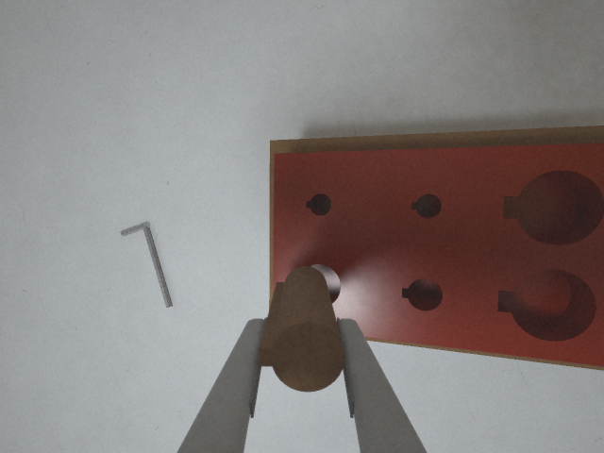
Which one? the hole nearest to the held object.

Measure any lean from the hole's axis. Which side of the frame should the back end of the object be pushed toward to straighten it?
Left
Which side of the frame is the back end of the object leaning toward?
Right
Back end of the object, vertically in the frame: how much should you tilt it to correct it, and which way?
3°, up
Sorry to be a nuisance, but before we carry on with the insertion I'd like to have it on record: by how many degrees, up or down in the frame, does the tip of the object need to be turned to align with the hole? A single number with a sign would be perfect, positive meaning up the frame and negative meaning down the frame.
-3°
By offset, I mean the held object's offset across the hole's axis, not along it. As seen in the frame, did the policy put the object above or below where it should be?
Above
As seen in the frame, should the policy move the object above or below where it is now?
Below
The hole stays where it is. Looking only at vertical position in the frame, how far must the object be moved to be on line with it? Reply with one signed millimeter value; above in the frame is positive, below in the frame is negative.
-1.9 mm
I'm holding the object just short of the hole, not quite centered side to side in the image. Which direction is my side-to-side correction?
Rightward.
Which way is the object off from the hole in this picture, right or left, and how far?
Left, 4.2 mm
